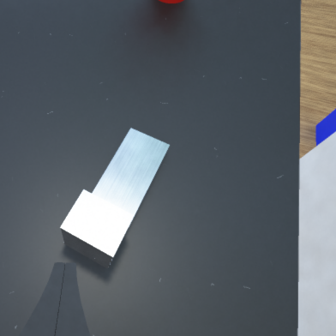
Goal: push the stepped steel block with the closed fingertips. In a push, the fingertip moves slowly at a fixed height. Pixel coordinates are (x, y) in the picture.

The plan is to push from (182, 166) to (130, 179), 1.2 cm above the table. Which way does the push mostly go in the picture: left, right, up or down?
left

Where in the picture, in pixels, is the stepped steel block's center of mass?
(110, 207)

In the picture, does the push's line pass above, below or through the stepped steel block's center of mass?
Above it

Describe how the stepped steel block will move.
It slides, and turns counterclockwise by about 20° (seen from above).
